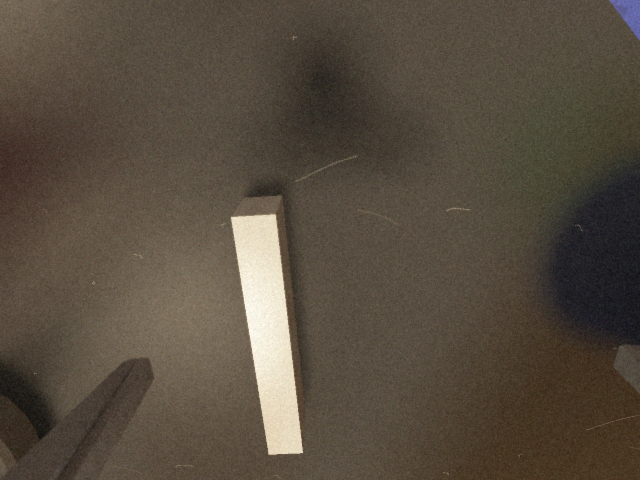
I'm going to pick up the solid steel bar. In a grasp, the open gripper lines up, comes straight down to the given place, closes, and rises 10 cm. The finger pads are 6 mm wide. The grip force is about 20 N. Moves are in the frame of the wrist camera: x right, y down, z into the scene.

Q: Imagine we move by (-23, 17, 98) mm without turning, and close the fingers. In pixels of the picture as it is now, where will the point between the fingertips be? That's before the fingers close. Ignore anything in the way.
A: (298, 333)

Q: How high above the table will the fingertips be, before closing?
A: 14 mm

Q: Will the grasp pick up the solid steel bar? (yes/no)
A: yes

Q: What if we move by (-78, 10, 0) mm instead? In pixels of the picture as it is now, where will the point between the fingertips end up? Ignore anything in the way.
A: (7, 406)

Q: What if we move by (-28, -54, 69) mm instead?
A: (279, 165)

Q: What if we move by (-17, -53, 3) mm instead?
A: (301, 113)

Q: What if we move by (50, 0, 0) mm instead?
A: (619, 361)

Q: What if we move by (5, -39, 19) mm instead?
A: (387, 187)

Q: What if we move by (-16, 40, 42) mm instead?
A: (309, 448)
